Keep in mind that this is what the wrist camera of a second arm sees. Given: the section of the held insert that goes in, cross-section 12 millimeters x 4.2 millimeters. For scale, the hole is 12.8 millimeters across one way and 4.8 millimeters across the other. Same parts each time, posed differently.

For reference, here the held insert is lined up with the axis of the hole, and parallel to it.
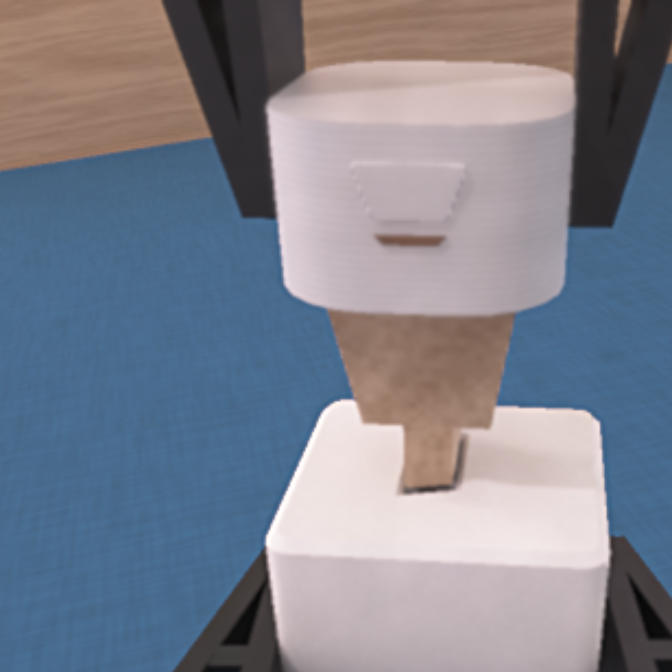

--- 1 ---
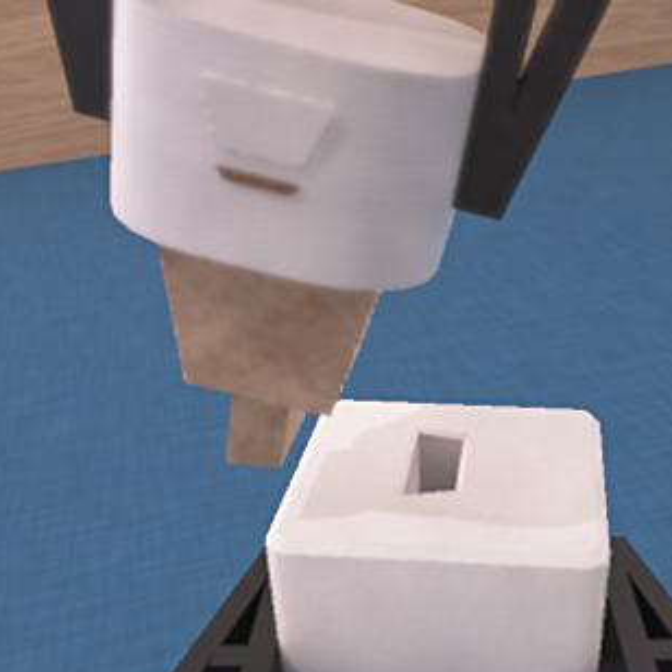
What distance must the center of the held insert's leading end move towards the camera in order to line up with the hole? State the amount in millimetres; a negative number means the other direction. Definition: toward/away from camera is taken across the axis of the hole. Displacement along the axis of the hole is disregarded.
-6.5
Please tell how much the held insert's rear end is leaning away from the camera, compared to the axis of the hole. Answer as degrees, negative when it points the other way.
-3
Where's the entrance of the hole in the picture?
(435, 459)

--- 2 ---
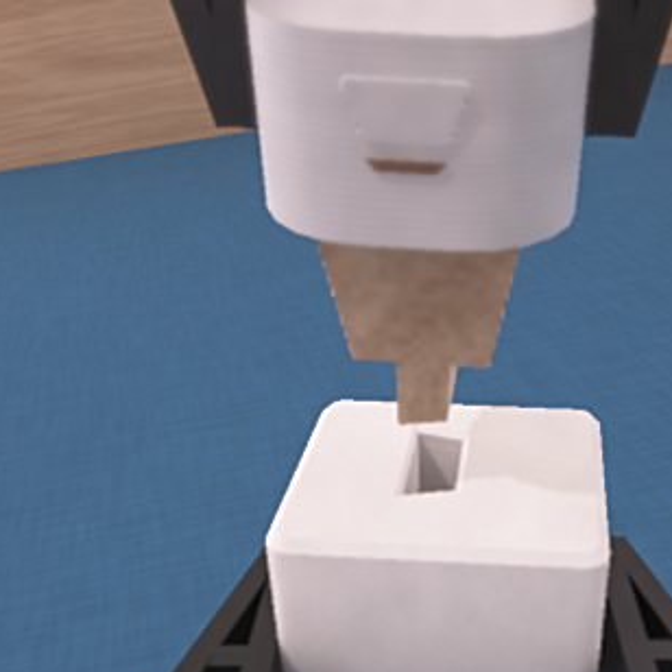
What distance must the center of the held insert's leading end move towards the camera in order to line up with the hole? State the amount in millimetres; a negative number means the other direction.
-1.5
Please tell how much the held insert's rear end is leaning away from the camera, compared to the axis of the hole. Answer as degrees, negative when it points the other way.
-7
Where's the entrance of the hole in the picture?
(435, 459)

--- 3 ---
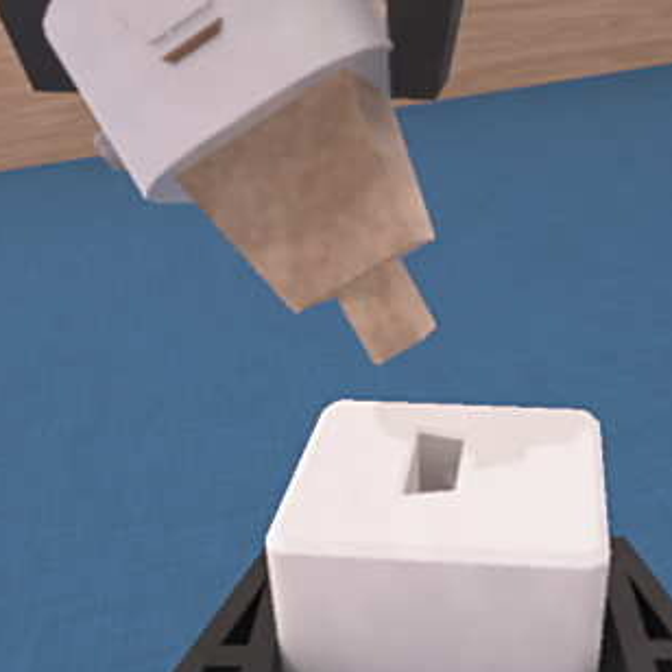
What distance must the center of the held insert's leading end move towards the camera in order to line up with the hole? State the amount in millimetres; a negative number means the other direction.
-2.0
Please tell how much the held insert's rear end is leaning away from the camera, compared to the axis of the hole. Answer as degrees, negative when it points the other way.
20
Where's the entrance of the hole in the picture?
(435, 459)

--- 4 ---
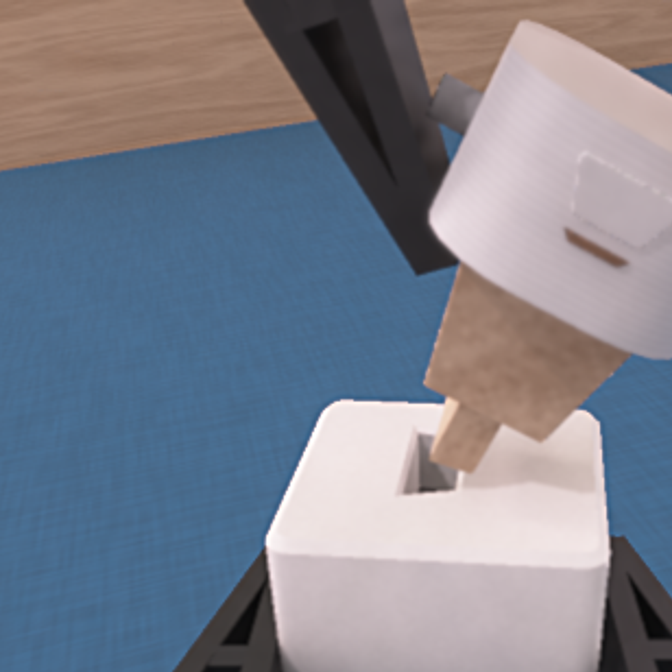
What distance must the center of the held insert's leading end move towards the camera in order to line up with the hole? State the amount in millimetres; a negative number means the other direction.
-1.4
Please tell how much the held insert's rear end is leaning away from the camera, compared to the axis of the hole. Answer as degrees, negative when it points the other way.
-3
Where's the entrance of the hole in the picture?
(435, 459)

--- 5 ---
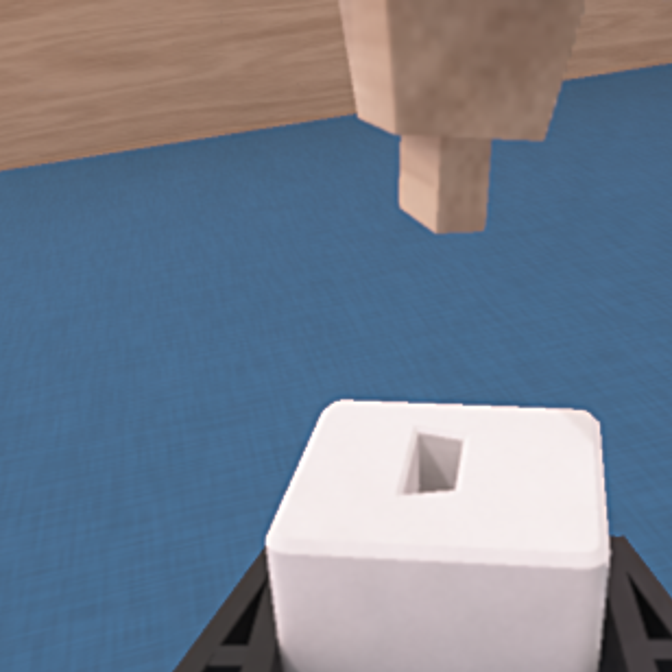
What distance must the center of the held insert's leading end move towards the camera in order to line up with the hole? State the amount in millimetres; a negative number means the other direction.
-2.4
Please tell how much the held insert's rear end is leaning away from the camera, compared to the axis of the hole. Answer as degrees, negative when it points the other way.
7
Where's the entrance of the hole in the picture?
(435, 459)

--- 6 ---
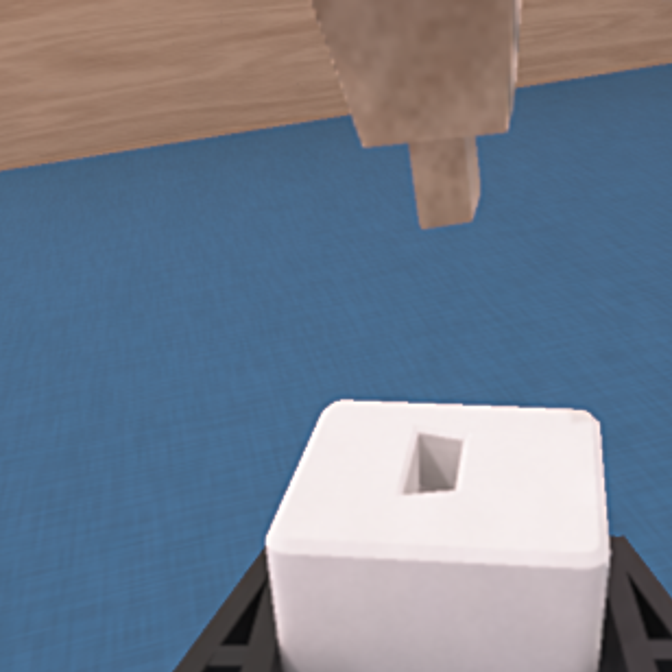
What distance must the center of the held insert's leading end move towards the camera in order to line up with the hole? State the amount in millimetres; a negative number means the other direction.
3.4
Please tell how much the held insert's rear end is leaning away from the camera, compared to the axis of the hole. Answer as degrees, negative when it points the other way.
2
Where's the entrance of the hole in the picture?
(435, 459)

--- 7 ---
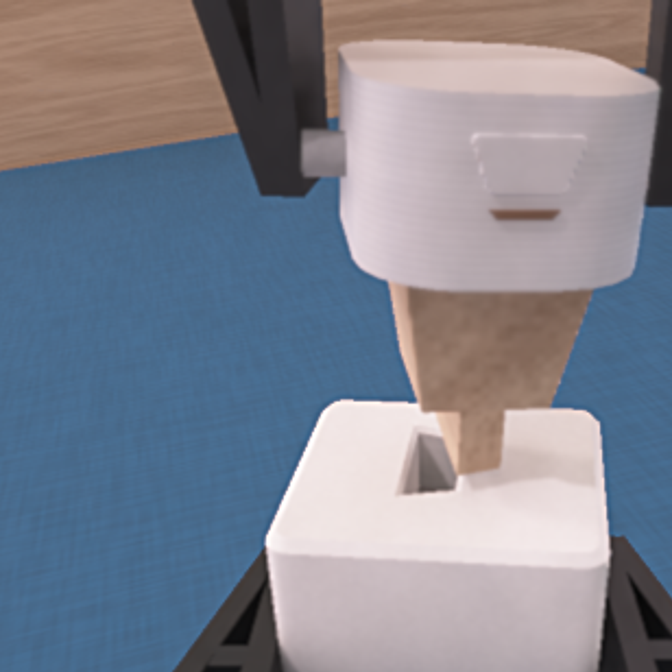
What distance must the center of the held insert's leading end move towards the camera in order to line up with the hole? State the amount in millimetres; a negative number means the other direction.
-0.8
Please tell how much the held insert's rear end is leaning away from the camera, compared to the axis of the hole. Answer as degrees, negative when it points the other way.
1
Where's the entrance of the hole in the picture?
(435, 459)
